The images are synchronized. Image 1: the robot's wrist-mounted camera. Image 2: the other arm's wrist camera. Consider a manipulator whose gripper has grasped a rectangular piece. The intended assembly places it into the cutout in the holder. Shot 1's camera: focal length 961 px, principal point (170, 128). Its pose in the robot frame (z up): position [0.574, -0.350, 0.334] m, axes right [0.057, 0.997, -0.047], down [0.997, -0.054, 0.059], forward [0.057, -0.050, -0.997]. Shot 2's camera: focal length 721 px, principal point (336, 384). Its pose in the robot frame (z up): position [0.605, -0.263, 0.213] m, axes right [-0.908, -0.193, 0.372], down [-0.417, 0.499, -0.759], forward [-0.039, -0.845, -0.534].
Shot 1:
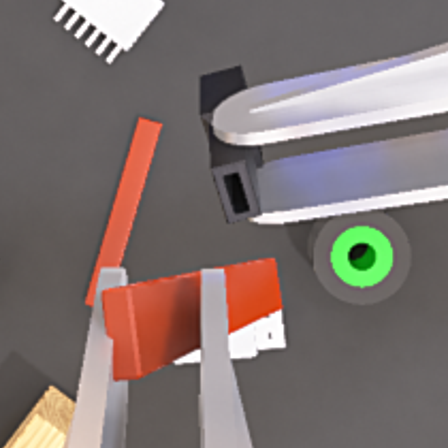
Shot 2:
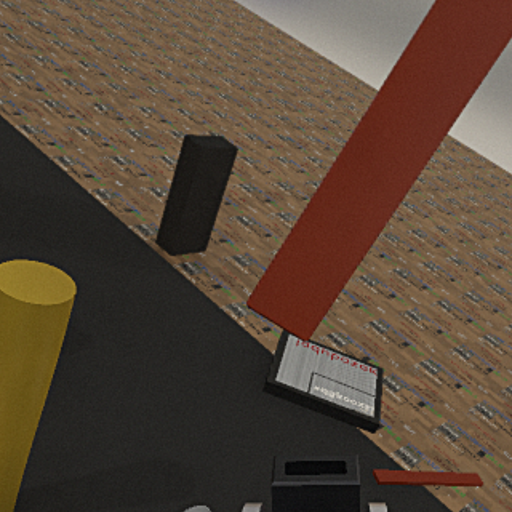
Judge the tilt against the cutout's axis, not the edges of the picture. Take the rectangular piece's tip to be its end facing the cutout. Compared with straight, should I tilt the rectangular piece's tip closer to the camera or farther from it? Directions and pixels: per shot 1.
Closer to the camera.
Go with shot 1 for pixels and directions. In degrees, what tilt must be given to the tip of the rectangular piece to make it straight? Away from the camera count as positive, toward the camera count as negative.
-32°
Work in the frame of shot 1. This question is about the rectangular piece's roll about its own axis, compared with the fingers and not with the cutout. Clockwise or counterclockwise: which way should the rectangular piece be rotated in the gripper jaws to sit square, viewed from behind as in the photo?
Clockwise
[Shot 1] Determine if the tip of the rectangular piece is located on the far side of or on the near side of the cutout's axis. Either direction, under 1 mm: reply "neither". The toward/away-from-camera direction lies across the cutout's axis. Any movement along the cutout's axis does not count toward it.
far side
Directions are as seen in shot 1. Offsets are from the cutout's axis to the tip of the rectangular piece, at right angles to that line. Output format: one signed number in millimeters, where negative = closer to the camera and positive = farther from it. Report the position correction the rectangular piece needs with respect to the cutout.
-4.0
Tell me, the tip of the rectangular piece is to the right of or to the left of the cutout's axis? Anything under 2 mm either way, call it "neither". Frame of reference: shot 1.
right
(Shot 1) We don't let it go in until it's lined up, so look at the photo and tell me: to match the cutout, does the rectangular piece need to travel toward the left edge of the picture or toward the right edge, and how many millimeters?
Toward the left edge, 4.5 mm
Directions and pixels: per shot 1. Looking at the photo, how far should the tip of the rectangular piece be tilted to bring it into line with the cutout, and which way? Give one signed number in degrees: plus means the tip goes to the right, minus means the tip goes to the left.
-12°
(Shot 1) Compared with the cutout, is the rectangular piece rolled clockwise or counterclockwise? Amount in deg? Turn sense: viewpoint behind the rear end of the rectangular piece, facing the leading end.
3 degrees clockwise
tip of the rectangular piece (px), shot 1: (270, 284)
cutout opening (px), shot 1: (236, 193)
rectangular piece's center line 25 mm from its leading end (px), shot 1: (237, 295)
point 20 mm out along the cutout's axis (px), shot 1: (241, 248)
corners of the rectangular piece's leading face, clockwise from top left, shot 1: (257, 259), (275, 257), (283, 309), (265, 311)
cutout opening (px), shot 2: (315, 467)
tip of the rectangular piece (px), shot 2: (276, 322)
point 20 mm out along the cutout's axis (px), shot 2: (314, 349)
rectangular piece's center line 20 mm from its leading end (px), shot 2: (364, 185)
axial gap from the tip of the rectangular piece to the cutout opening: 26.0 mm
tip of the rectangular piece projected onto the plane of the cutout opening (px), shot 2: (283, 483)
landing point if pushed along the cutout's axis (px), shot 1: (260, 208)
